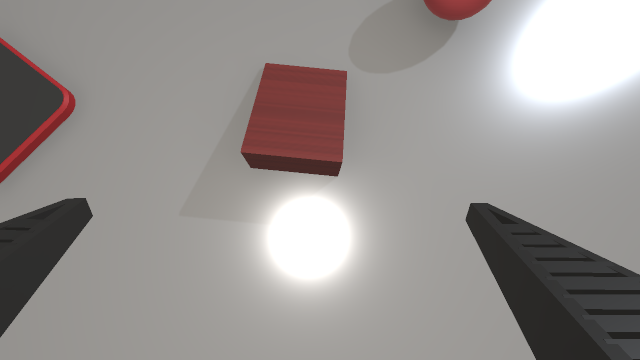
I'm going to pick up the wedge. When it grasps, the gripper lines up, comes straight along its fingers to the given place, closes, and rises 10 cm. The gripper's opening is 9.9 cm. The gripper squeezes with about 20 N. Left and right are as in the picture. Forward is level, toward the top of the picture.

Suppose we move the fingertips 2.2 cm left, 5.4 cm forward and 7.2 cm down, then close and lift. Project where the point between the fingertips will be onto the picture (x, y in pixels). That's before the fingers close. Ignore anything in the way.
[252, 125]

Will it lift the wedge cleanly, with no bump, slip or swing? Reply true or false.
true
